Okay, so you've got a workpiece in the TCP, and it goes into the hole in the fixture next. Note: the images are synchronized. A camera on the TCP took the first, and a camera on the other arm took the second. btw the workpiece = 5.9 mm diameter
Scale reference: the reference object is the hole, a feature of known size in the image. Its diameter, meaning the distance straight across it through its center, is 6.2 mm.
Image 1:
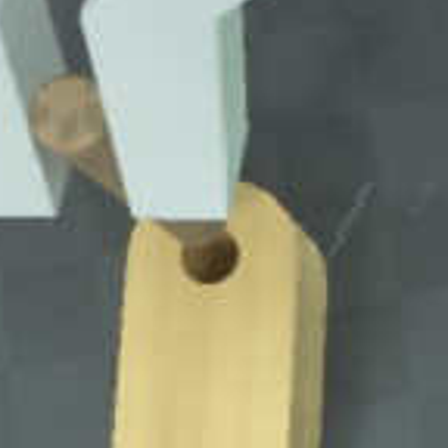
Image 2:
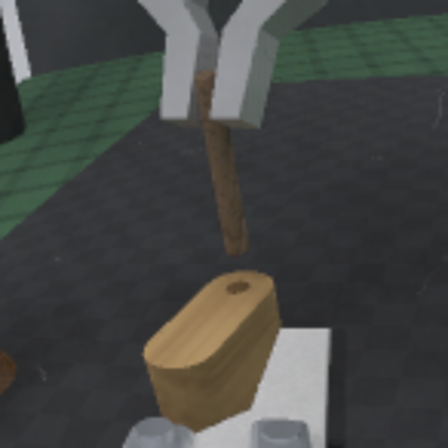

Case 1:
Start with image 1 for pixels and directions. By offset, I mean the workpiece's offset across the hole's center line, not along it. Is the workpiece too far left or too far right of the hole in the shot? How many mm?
Right, 0.6 mm

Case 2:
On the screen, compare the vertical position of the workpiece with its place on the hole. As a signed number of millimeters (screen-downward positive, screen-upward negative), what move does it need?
+2.3 mm
